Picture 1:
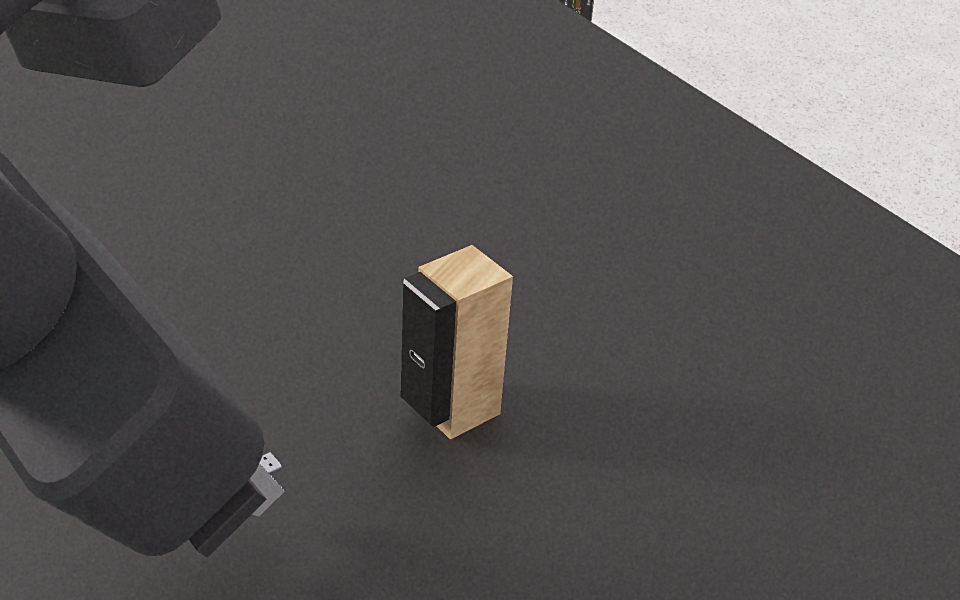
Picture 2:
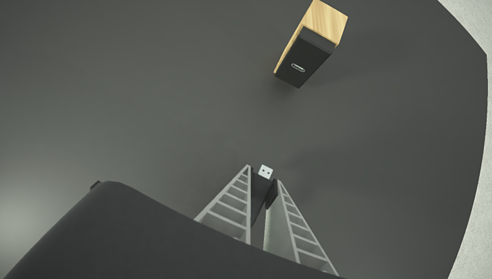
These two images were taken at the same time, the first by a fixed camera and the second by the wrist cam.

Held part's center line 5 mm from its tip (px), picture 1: (263, 465)
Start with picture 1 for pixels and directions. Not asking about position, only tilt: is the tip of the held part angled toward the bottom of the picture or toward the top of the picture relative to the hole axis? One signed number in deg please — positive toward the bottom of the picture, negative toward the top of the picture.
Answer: 0
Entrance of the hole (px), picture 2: (298, 67)
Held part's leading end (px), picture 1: (275, 460)
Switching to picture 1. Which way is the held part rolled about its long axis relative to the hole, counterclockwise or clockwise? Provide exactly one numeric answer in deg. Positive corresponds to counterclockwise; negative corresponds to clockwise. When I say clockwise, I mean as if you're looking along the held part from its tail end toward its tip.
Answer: -3
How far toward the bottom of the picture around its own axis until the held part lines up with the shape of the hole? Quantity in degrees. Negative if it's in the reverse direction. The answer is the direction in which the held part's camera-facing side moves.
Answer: -3
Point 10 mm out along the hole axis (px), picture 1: (396, 368)
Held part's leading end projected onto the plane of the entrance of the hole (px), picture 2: (306, 78)
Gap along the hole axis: 69.7 mm
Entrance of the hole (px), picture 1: (417, 359)
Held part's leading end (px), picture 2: (267, 167)
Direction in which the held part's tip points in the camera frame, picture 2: [0.43, -0.88, 0.21]
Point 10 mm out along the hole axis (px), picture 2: (293, 79)
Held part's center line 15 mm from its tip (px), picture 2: (257, 188)
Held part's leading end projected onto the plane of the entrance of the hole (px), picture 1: (431, 385)
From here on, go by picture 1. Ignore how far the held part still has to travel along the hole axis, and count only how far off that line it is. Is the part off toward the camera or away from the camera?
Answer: toward the camera
